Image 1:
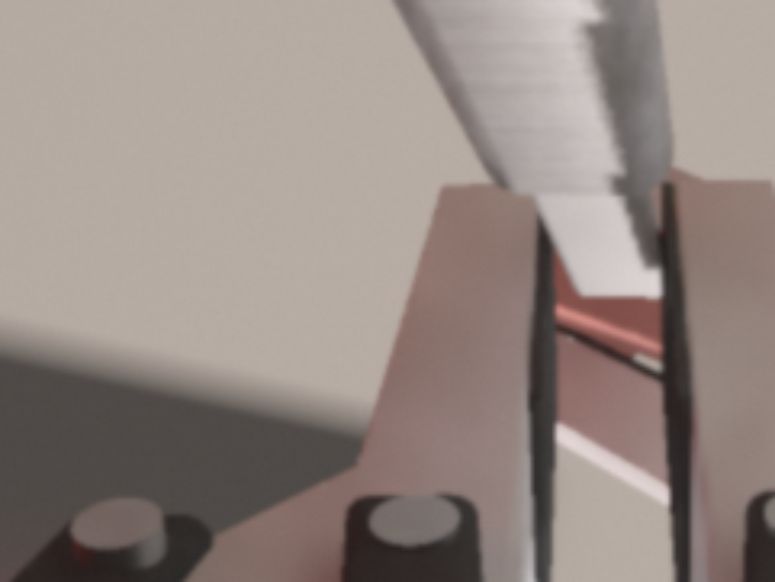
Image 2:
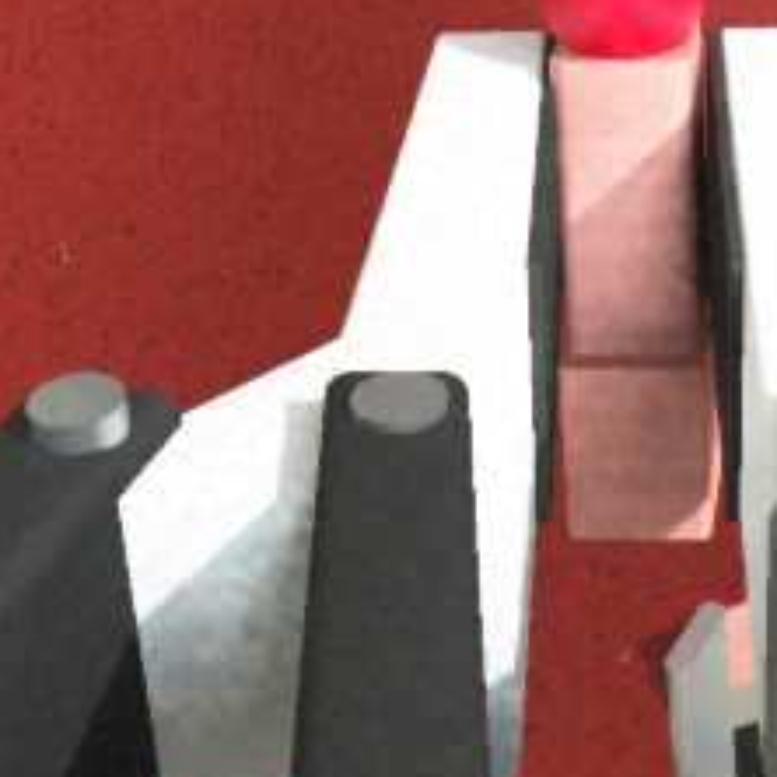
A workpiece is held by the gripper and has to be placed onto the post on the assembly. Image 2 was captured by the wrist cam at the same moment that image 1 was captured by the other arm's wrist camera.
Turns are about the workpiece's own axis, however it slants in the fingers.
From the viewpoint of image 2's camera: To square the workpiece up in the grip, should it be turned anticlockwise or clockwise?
Anticlockwise
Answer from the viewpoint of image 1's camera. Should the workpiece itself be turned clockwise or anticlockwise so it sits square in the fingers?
Clockwise
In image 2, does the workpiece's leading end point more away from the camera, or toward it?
Away
